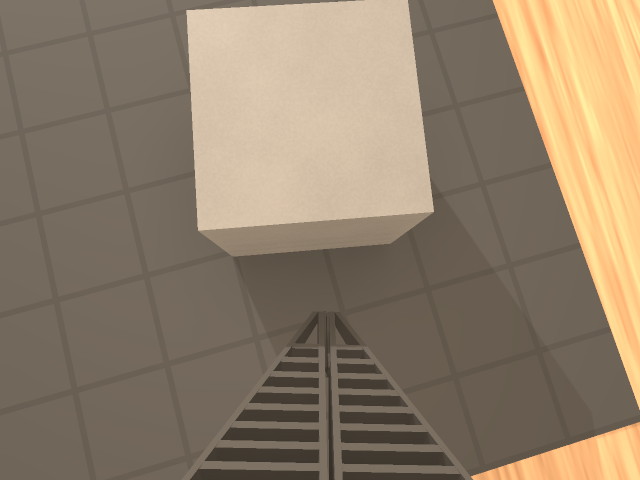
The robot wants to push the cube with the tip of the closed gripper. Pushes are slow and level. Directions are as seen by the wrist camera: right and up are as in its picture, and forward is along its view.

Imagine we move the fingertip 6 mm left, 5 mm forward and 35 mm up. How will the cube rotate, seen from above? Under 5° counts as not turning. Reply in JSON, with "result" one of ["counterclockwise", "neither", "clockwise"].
{"result": "neither"}

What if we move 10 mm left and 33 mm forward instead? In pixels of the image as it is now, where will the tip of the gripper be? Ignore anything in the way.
(300, 302)

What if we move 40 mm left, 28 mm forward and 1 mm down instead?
(216, 307)
